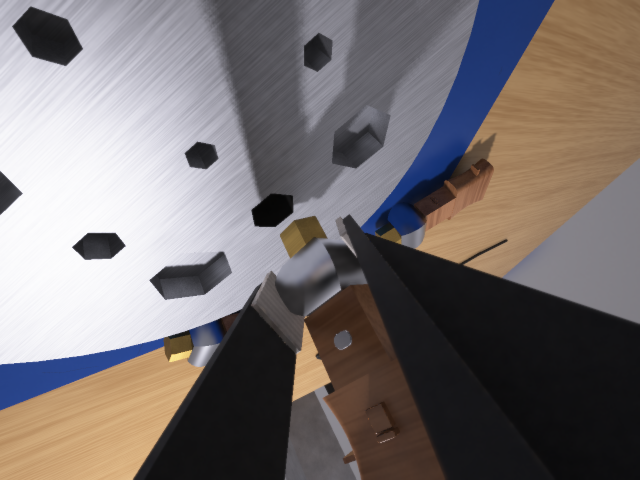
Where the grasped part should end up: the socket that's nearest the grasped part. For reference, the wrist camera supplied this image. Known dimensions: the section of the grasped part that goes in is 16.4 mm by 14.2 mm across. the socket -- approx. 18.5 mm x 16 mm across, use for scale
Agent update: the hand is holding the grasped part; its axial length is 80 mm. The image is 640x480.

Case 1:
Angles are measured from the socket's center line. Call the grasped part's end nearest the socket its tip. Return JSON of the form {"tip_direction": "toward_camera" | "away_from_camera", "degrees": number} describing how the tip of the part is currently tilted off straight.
{"tip_direction": "toward_camera", "degrees": 6}
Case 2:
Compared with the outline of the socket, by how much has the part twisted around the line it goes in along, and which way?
Anticlockwise, 20°.
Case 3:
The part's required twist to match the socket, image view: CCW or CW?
CW
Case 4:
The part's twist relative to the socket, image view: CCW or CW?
CCW
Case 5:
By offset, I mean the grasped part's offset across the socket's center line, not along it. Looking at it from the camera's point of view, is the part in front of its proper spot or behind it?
behind
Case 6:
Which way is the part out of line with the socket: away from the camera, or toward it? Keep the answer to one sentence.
It is out of line away from the camera.
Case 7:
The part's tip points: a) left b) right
b
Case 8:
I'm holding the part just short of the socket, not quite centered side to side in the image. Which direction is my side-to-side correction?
Leftward.
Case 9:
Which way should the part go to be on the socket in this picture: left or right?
left
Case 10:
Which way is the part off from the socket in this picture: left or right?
right
